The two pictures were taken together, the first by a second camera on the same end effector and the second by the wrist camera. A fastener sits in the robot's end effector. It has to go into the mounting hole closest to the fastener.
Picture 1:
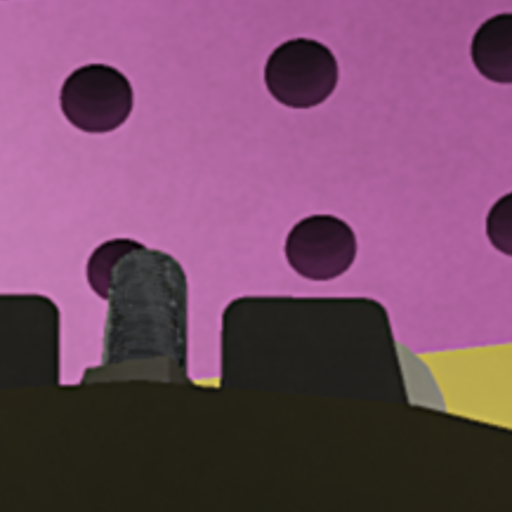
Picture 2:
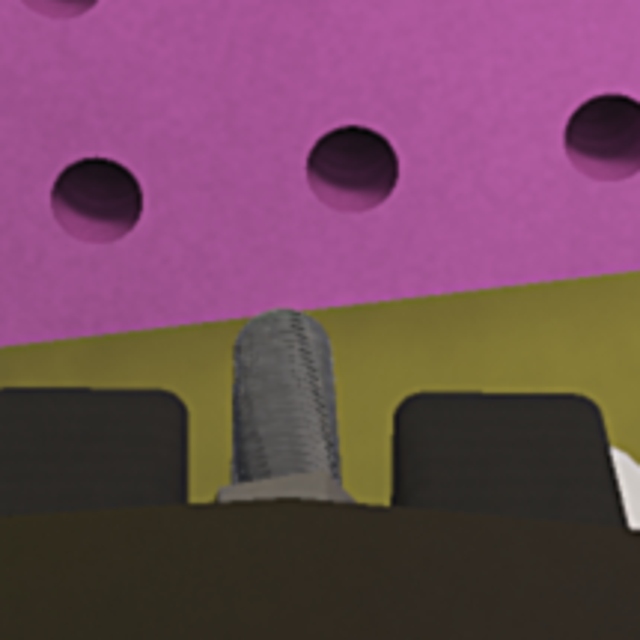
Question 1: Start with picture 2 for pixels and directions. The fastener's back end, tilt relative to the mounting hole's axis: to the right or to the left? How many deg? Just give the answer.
Right, 1°

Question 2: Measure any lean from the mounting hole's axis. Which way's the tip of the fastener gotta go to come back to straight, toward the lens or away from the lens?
Away

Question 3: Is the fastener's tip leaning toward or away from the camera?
It's leaning toward the camera.

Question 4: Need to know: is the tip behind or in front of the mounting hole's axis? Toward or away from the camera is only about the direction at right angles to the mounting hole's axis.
In front

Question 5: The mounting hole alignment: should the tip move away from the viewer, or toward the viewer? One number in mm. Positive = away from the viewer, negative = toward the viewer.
2
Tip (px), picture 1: (148, 283)
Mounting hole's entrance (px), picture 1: (96, 98)
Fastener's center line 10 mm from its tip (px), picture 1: (144, 349)
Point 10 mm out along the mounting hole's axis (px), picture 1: (93, 145)
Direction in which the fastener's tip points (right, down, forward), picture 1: [0.03, -0.30, 0.95]
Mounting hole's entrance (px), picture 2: (352, 169)
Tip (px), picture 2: (282, 351)
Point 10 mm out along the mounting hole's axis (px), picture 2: (355, 229)
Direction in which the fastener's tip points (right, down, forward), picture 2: [-0.01, -0.37, 0.93]
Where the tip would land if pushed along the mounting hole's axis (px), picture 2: (286, 145)
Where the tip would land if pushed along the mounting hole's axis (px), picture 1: (149, 117)

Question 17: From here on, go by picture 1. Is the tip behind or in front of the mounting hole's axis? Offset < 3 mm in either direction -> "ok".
ok
